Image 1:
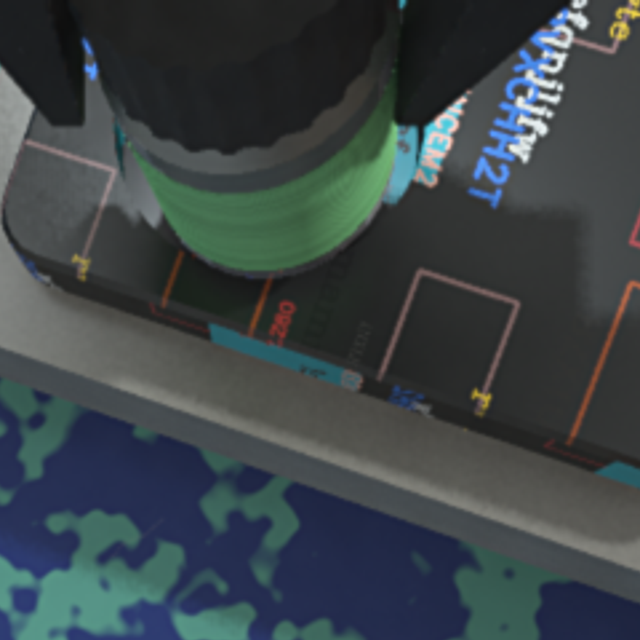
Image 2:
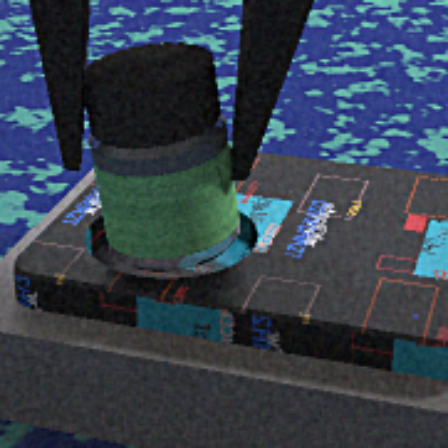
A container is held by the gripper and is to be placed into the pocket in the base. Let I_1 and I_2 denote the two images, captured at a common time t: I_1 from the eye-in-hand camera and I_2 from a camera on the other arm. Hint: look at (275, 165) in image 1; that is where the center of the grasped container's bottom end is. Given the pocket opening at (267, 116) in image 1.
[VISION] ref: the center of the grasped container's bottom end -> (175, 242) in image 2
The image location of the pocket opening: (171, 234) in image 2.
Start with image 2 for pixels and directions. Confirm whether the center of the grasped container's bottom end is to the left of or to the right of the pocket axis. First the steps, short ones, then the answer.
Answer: Leading end at (175, 242), pocket at (171, 234)
Gap along the axis ≈ 1.6 mm
Pushed straight in, it lands at (176, 249)
Its miss has a component of 4.0 px to the right
Scale that way ≈ 4.66 px/mm
Offset = 4.0 / 4.66 = 0.9 mm
Answer: Right
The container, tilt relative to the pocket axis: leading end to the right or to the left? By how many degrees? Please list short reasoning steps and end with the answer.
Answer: Leading end at (175, 242)
30 mm back along its center line: (154, 112)
If it were straight, that would be at (172, 110)
The difference has a component of 18.4 px to the left
At about 4.99 px/mm, that's 18.4 / 4.99 = 3.7 mm
Its back end leans asin(3.7 / 30) = 7° that way, so its leading end points to the right
Answer: 7° right
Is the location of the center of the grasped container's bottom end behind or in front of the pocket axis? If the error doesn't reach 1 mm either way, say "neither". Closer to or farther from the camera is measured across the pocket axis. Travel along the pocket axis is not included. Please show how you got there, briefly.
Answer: Image 2: leading end at (175, 242), pocket at (171, 234)
Image 1: leading end at (275, 165), pocket at (267, 116)
Let g be the gap along the axis, d the offset away from image 2's camera, and s the offset to the right in image 2
s ≈ 0.9 mm
In image 2 it looks -1.7 mm out along the axis: 0.88 g + 0.47 d = -1.7
In image 1 it looks -5.0 mm out along the axis: 0.5 g + 0.86 d = -5.0
Solving: g = 1.7 mm, d = -6.8 mm
Answer: In front
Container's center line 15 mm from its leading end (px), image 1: (258, 90)
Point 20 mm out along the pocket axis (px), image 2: (169, 150)
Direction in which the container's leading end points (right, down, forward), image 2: [0.13, 0.91, 0.40]
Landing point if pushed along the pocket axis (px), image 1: (275, 172)
